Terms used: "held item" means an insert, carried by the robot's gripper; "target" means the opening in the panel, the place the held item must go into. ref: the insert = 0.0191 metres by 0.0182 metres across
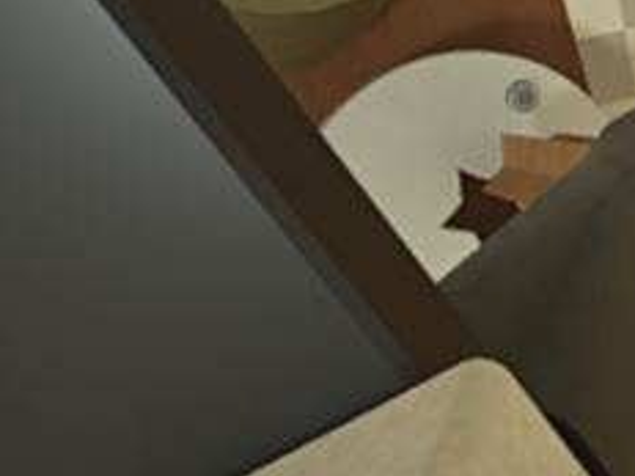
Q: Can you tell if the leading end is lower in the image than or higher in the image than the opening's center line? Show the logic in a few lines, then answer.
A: Leading end at (528, 173), opening at (489, 208)
Gap along the axis ≈ 11.8 mm
Pushed straight in, it lands at (509, 168)
Its miss has a component of 44.4 px toward the top of the picture
Scale that way ≈ 4.9 px/mm
Offset = 44.4 / 4.9 = 9.1 mm
Final answer: higher

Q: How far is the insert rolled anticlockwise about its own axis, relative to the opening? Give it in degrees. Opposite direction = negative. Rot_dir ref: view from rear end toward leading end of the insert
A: -2

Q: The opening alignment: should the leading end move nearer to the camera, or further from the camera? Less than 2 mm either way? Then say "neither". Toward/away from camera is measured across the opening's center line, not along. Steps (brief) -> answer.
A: Leading end at (528, 173), opening at (489, 208)
Gap along the axis ≈ 11.8 mm
Pushed straight in, it lands at (509, 168)
Its miss has a component of 5.4 px further from the camera
Scale that way ≈ 4.69 px/mm
Offset = 5.4 / 4.69 = 1.2 mm
Final answer: neither
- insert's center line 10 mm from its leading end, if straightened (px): (546, 178)
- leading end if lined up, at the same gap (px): (508, 215)
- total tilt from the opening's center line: 2°
